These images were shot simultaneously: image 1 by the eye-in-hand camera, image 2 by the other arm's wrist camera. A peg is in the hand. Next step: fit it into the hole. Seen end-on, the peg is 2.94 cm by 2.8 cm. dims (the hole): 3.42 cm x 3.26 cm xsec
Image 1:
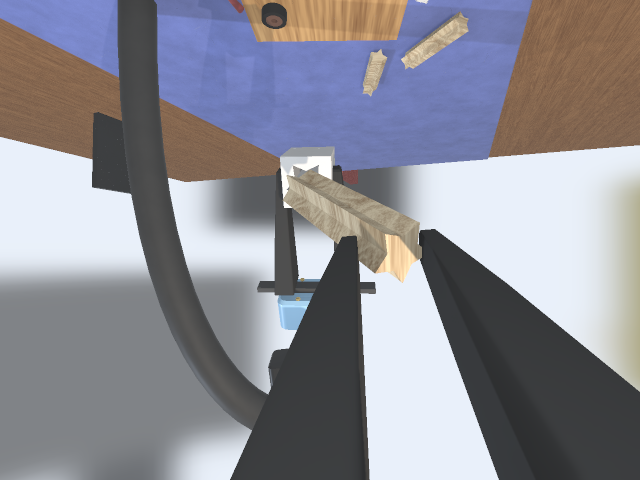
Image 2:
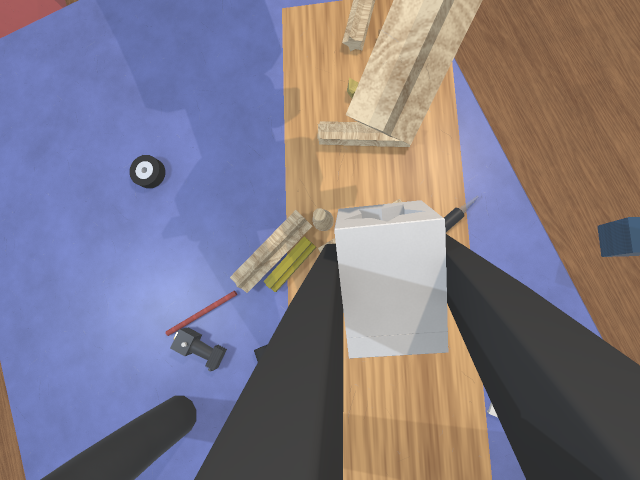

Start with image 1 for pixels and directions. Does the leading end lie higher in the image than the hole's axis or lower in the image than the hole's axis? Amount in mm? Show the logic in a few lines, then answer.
Leading end at (300, 189), hole at (306, 183)
Gap along the axis ≈ 34.6 mm
Pushed straight in, it lands at (306, 178)
Its miss has a component of 4.4 px toward the top of the picture
Scale that way ≈ 1.21 px/mm
Offset = 4.4 / 1.21 = 3.6 mm
Answer: higher, 3.6 mm
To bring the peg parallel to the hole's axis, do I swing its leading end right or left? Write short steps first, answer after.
Leading end at (300, 189)
50 mm back along its center line: (332, 209)
If it were straight, that would be at (288, 209)
The difference has a component of 42.1 px right
At about 1.67 px/mm, that's 42.1 / 1.67 = 25.2 mm
Its rear end leans asin(25.2 / 50) = 30° that way, so its leading end points left
Answer: right
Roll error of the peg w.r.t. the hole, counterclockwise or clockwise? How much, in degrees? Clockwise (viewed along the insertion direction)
counterclockwise, 5°
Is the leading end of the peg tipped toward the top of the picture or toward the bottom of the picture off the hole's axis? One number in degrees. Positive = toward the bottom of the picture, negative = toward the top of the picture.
-1
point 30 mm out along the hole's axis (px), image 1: (301, 192)
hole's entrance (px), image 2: (383, 212)
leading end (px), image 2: (376, 129)
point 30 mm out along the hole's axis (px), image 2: (378, 141)
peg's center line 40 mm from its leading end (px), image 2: (423, 28)
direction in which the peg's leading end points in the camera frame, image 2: [-0.39, 0.86, 0.32]
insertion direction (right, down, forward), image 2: [0.12, 0.96, 0.27]
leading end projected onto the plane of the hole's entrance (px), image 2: (382, 211)
